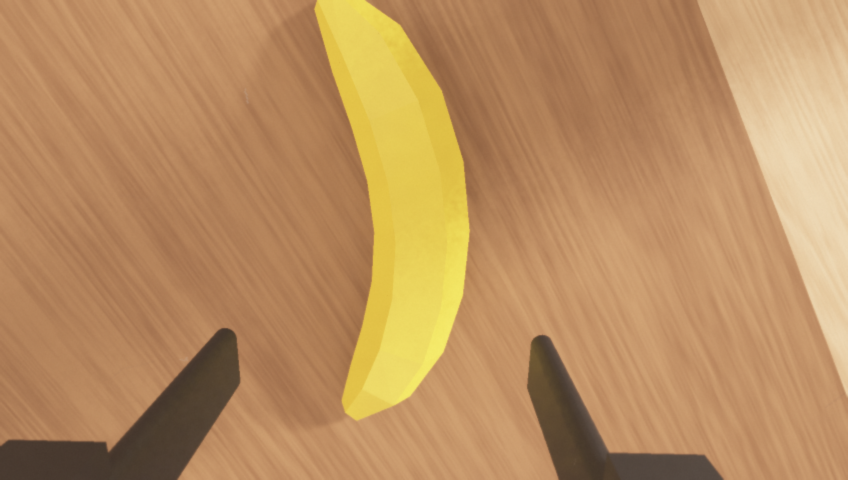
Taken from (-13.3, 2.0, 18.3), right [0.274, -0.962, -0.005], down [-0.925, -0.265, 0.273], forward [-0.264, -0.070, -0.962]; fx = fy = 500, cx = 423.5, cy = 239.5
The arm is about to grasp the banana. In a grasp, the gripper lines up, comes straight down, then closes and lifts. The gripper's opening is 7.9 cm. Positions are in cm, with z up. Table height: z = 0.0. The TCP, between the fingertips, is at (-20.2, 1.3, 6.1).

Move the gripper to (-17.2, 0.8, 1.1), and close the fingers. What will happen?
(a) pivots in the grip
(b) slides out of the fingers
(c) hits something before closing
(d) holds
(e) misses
d

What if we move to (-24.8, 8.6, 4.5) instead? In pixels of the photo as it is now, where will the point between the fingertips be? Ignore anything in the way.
(128, 403)

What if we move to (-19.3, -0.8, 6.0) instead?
(466, 349)

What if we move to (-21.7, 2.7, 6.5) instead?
(317, 402)

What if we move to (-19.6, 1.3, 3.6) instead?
(395, 304)
